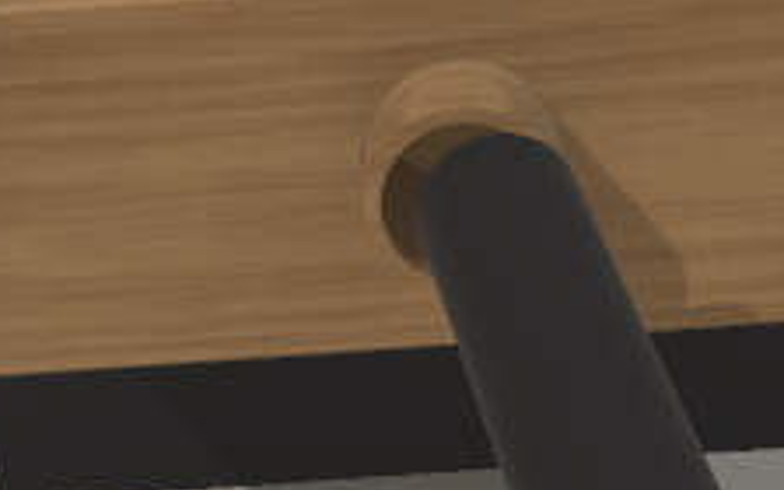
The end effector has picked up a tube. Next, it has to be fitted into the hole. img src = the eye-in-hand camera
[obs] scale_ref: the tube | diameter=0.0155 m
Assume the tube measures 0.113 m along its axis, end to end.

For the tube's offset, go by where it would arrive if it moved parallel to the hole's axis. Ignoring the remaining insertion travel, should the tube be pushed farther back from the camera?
Yes.
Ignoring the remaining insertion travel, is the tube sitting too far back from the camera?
No.
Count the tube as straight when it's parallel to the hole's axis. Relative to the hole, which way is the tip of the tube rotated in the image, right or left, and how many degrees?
Left, 8 degrees
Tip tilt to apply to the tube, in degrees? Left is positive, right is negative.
-8°
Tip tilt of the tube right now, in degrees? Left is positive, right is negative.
+8°
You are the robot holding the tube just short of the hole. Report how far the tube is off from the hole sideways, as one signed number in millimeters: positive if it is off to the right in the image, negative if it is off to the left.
+2.9 mm
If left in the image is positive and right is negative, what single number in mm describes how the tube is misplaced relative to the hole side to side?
-2.9 mm
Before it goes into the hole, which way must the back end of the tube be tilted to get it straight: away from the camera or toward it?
The back end must be tilted 3° toward the camera.
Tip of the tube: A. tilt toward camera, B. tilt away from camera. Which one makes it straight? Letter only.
B
